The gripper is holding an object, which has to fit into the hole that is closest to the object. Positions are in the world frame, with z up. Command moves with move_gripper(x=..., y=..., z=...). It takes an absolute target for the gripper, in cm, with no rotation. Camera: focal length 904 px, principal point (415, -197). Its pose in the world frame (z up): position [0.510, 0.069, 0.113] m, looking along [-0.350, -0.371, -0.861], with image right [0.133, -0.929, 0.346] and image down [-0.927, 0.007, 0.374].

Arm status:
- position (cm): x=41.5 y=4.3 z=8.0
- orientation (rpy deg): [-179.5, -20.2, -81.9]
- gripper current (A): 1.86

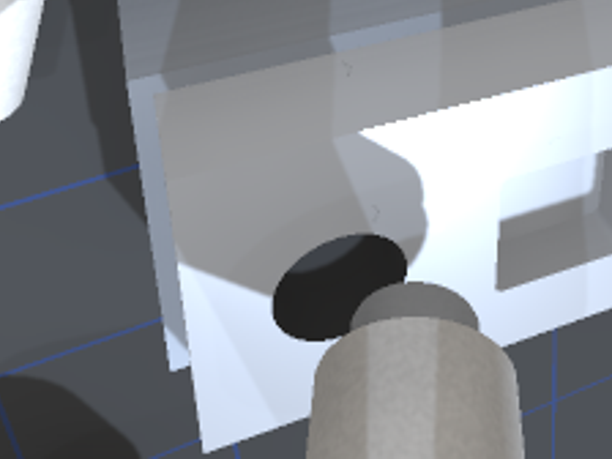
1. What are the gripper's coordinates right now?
x=41.5 y=4.3 z=8.0
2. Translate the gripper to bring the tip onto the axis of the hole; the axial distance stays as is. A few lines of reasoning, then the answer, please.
Now at x=41.5 y=4.3 z=8.0
Move by x=-0.1 y=0.7 z=0.0
x: 41.5 - 0.1 = 41.4
y: 4.3 + 0.7 = 5.0
z: 8.0 + 0.0 = 8.0
Answer: move_gripper(x=41.4, y=5.0, z=8.0)
